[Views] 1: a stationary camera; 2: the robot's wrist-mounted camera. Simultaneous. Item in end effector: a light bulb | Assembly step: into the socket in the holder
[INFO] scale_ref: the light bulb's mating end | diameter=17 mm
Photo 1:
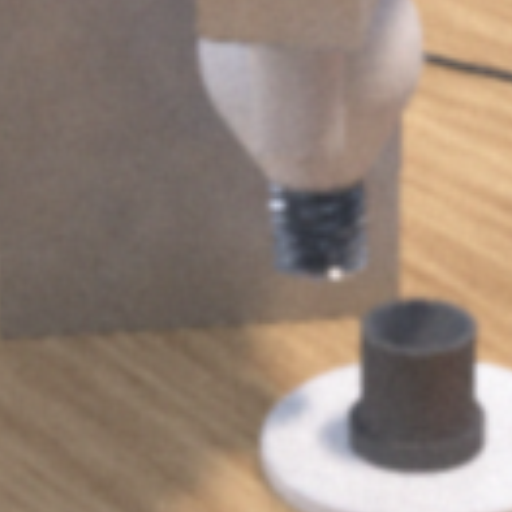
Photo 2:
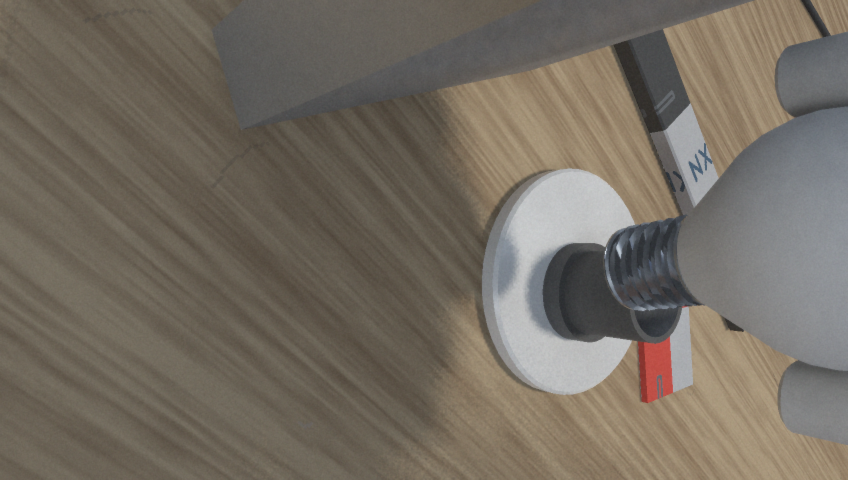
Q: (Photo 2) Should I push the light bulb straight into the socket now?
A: Not yet. Swing the light bulb's rear end 8° toward the bottom of the picture and 4° away from the viewer, pivoting on its leading end. Move the light bulb 5.7 mm toward the bottom of the picture and 19.0 mm away from the viewer. Then guide it straight in.
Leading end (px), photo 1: (321, 266)
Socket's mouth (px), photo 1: (418, 325)
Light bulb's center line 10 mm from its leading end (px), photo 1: (318, 212)
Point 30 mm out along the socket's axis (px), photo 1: (421, 168)
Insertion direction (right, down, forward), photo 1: [-0.03, 0.87, 0.48]
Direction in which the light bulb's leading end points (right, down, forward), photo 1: [0.02, 0.94, 0.35]
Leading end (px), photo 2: (630, 268)
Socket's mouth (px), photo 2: (657, 297)
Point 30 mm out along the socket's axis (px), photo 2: (801, 308)
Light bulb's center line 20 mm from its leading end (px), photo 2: (723, 255)
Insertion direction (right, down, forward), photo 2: [-0.59, 0.01, 0.81]
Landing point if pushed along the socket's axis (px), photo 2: (604, 267)
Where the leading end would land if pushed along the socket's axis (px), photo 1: (321, 297)

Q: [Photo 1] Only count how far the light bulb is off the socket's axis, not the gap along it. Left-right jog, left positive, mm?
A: -17.1 mm

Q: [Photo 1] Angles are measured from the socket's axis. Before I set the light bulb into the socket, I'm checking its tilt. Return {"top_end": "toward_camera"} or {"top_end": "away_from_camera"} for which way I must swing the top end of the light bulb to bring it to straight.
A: {"top_end": "toward_camera"}

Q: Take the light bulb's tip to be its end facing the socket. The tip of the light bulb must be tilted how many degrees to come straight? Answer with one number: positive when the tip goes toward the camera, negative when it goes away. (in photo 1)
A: -9°
